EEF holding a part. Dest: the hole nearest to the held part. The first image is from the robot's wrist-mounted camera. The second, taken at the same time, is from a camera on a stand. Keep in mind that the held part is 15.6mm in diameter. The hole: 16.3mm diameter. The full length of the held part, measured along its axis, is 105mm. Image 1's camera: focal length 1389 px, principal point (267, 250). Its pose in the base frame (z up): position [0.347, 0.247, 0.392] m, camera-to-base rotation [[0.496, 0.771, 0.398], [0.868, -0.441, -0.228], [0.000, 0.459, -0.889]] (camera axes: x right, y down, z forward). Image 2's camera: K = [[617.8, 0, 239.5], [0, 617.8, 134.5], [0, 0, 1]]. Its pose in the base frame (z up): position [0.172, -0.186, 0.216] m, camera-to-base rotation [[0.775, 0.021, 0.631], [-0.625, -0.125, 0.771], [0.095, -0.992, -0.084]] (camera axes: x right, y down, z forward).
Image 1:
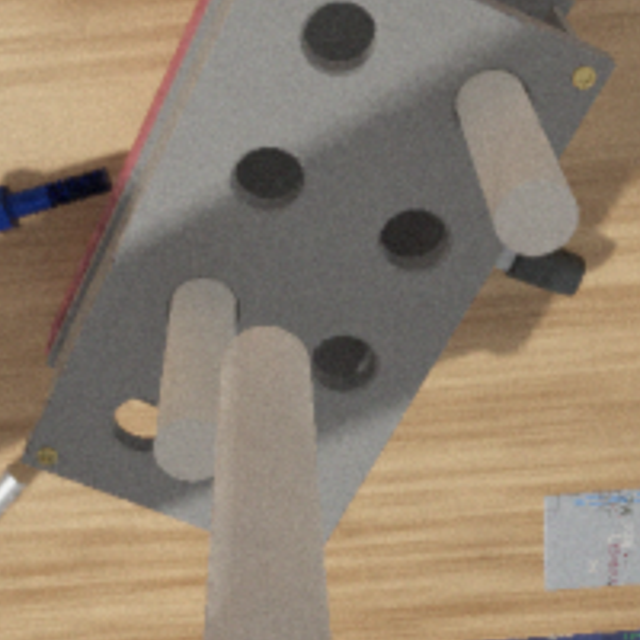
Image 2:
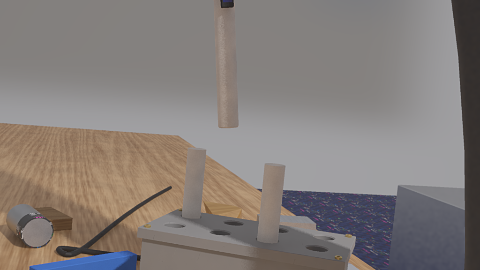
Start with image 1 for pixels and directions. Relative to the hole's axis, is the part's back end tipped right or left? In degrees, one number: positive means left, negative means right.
-0.2
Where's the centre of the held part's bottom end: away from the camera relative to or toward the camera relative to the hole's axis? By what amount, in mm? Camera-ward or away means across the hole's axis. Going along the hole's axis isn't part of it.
Toward, 1 mm
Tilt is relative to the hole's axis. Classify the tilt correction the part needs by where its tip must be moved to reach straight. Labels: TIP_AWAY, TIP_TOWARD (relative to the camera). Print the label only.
TIP_TOWARD
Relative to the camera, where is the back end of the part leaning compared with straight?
Toward the camera
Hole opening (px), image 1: (268, 180)
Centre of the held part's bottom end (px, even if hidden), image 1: (265, 364)
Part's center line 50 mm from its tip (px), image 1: (266, 510)
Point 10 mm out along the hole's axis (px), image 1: (268, 199)
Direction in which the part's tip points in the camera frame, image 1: [0.00, -0.34, 0.94]
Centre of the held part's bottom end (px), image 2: (228, 127)
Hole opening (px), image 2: (220, 232)
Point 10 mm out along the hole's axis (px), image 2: (221, 219)
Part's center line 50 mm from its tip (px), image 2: (226, 60)
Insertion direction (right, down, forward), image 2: [-0.10, 0.99, 0.08]
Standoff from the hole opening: 81 mm
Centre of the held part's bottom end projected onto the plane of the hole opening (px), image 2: (218, 232)
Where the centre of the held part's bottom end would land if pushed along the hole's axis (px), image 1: (265, 175)
